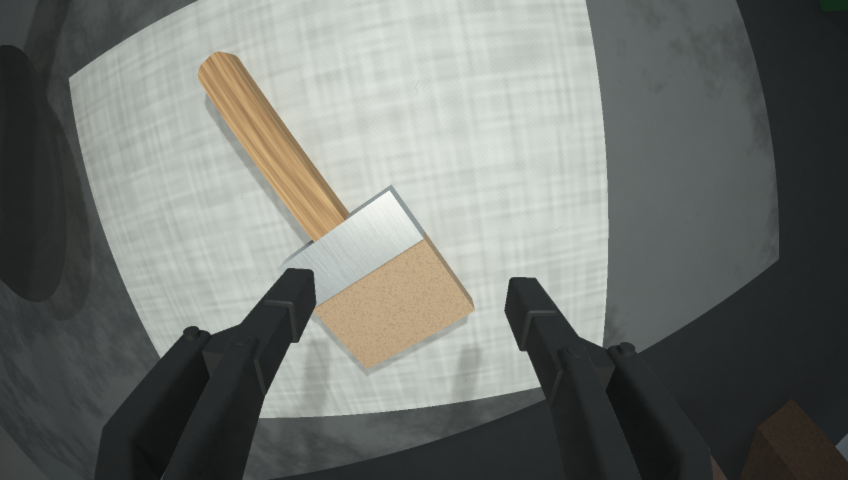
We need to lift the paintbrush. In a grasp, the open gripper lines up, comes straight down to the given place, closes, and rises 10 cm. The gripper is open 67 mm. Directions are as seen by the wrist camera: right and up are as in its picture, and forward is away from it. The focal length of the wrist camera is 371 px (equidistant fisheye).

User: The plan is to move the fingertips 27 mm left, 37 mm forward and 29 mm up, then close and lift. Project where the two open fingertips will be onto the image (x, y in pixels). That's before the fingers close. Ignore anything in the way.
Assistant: (282, 212) and (427, 217)

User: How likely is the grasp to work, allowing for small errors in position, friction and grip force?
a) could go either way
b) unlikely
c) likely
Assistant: c

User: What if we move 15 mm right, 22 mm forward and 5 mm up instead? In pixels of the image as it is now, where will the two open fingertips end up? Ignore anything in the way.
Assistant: (367, 269) and (530, 274)

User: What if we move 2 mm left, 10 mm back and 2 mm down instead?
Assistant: (300, 296) and (506, 305)

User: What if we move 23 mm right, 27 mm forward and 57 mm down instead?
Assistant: (391, 406) and (537, 405)

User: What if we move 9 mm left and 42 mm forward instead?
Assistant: (323, 276) and (468, 282)

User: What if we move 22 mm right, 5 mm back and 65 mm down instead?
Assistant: (382, 460) and (554, 455)

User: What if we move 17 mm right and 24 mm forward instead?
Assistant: (372, 281) and (532, 286)
